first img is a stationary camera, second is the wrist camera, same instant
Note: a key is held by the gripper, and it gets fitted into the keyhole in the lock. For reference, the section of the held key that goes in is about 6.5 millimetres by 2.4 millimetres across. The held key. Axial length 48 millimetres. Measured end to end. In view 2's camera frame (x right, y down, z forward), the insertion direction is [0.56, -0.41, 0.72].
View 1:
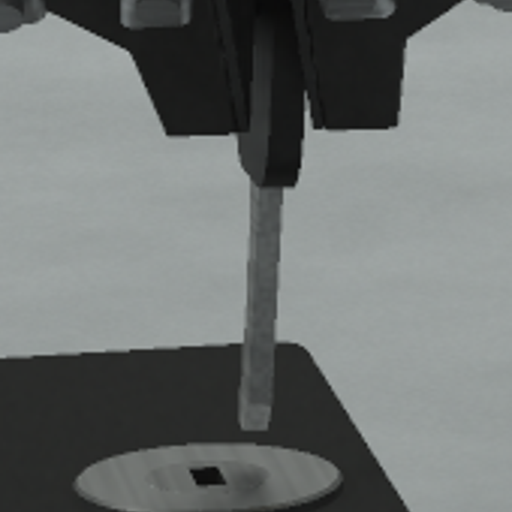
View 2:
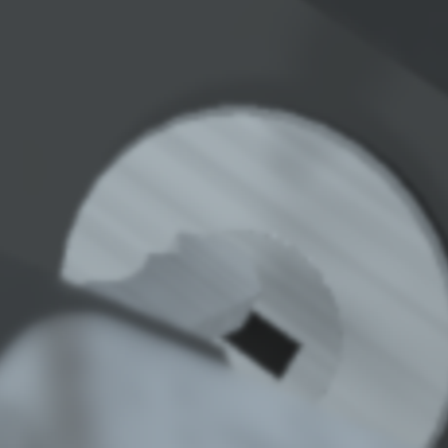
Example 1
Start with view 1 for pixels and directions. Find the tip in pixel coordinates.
x=253, y=428
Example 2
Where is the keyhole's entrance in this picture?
x=207, y=476
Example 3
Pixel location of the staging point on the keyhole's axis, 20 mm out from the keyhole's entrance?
x=201, y=281
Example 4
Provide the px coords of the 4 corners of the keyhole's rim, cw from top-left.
x=188, y=468, x=217, y=467, x=227, y=484, x=197, y=486
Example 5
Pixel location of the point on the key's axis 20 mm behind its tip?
x=263, y=231
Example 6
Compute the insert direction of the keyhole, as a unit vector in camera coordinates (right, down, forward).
[0.05, 0.97, 0.25]
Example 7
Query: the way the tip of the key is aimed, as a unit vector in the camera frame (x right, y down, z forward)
[-0.04, 0.98, 0.21]
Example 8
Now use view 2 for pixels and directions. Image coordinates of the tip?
x=228, y=266
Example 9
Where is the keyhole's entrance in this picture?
x=245, y=330
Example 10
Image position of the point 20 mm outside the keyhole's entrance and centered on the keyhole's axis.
x=84, y=439
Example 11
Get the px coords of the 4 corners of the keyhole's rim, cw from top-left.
x=211, y=277, x=303, y=344, x=280, y=382, x=189, y=315
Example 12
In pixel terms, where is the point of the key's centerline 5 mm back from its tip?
x=190, y=283
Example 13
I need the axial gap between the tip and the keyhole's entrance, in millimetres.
4
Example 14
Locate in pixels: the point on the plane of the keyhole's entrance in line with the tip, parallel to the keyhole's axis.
x=260, y=247
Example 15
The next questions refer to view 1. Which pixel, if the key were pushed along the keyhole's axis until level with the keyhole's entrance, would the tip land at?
x=254, y=469
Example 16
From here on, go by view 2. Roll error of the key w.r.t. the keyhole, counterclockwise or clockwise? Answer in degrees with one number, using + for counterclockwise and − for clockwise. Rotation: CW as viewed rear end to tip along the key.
0
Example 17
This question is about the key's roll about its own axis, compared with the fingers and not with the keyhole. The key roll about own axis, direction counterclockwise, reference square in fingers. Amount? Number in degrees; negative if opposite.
14
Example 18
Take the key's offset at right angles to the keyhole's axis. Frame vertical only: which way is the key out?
Toward the top
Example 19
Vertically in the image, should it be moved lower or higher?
Lower
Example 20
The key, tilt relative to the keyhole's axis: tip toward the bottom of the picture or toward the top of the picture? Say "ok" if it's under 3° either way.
down
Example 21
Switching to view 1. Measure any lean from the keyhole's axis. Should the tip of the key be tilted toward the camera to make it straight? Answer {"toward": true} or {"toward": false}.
{"toward": false}
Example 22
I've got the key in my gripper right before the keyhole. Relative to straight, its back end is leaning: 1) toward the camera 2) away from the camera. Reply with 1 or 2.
2
